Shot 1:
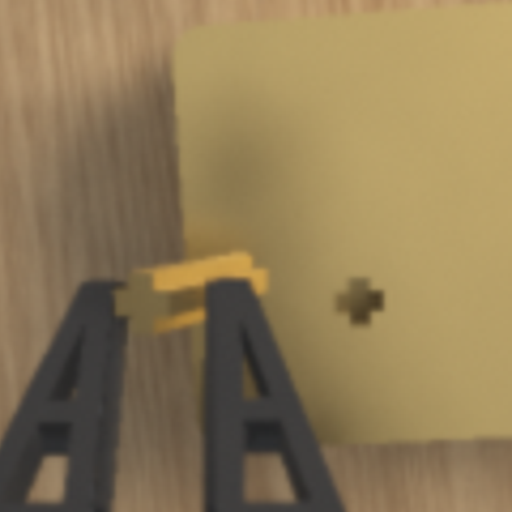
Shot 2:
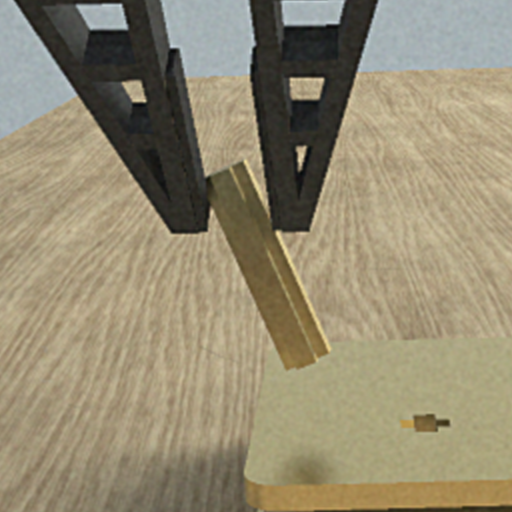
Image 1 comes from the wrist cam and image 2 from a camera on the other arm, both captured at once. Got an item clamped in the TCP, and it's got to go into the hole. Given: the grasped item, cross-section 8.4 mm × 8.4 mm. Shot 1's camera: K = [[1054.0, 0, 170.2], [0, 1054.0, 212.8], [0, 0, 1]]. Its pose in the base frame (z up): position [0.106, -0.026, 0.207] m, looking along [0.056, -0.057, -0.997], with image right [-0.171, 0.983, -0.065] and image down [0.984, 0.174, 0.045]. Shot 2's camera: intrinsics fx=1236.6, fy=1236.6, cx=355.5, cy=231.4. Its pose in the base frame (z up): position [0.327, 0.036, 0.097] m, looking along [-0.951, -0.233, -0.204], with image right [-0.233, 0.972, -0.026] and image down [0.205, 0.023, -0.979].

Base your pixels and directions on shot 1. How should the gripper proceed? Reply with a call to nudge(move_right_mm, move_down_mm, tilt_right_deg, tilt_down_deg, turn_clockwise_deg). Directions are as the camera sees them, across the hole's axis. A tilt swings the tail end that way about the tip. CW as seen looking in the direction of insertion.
nudge(20.6, 4.8, 22, 1, -2)
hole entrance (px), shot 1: (359,301)
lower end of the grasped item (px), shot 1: (242,279)
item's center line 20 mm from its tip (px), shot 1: (193,291)
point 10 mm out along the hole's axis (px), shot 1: (366,309)
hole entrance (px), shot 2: (425,423)
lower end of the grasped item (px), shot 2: (308,359)
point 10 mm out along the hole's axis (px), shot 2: (424,368)
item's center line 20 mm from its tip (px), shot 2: (262,257)
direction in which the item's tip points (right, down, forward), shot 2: [0.39, 0.91, 0.15]
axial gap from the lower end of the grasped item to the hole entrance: 10.2 mm
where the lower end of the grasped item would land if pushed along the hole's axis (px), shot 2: (310,413)
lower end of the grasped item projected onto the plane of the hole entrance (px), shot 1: (242,273)
